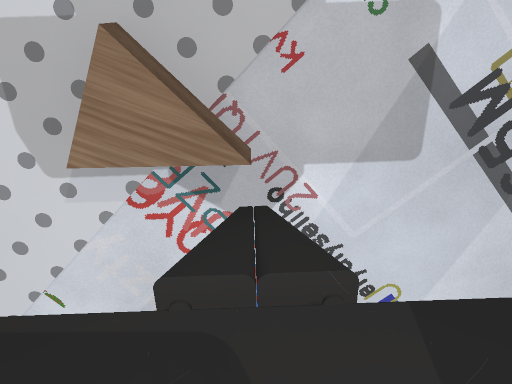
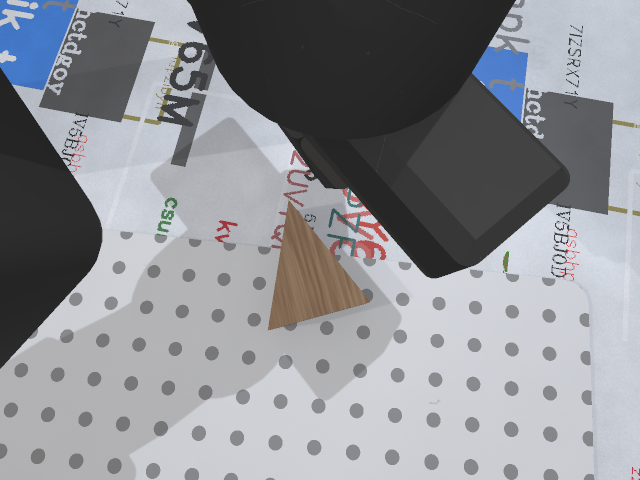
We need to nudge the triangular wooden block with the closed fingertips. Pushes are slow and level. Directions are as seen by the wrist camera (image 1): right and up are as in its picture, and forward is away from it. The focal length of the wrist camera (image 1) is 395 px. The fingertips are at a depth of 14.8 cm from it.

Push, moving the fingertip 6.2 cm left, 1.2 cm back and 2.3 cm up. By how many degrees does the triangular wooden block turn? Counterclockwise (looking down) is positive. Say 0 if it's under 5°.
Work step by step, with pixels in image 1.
The push goes from [254, 226] to [73, 161].
In image 1, it goes mostly left.
The center of mass is at [147, 117].
The push's line passes below the center of mass.
Pushing left, below the center of mass, turns it clockwise.
Answer: -16

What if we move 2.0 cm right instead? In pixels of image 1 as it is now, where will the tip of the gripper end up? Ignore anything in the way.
[306, 226]

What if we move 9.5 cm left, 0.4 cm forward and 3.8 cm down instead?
[7, 323]

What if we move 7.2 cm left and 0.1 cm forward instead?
[61, 225]
